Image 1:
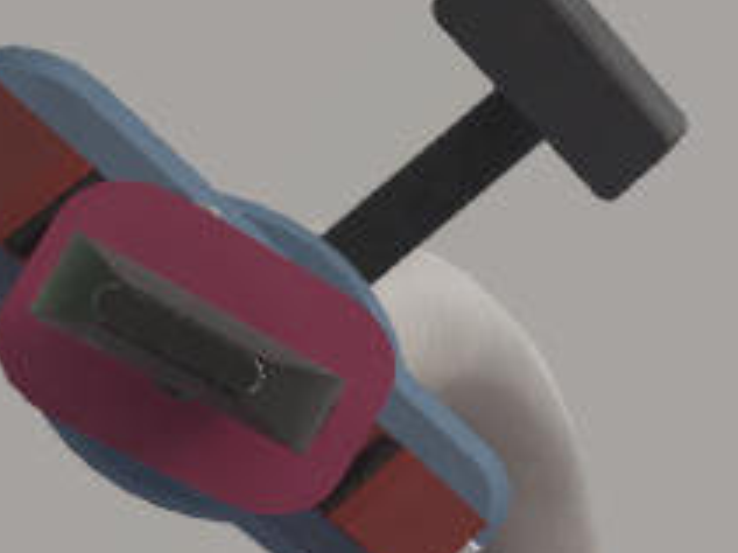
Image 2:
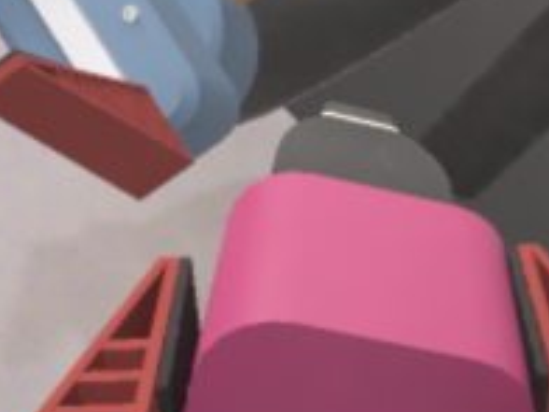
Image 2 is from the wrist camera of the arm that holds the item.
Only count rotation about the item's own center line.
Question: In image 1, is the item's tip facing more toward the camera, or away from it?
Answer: toward

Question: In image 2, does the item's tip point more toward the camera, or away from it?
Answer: away

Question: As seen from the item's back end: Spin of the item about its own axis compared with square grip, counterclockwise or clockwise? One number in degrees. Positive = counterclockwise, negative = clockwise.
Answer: -16
